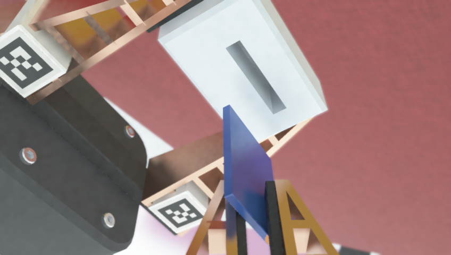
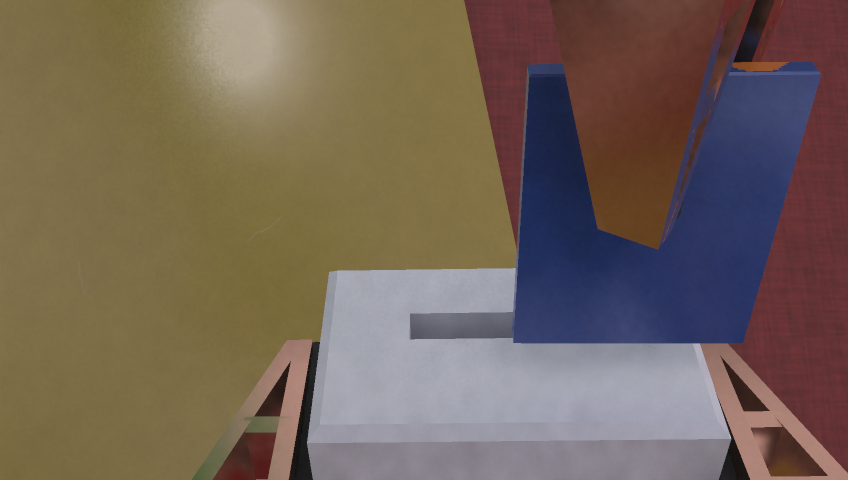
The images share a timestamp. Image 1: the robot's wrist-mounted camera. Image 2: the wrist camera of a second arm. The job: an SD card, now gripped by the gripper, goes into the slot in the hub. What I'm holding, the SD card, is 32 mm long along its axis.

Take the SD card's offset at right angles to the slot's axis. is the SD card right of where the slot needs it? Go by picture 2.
yes
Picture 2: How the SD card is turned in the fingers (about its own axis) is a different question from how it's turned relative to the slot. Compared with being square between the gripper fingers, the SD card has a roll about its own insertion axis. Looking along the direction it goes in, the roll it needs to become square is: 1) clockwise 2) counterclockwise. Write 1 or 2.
1
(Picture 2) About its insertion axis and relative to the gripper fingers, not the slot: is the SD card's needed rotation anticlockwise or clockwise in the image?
clockwise
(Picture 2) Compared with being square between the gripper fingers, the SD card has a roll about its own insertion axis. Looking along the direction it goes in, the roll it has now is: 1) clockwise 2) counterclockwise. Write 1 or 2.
2
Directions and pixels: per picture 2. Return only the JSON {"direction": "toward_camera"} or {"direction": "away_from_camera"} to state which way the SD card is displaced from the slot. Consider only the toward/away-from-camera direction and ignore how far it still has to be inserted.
{"direction": "toward_camera"}
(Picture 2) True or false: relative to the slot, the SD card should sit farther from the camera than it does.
True
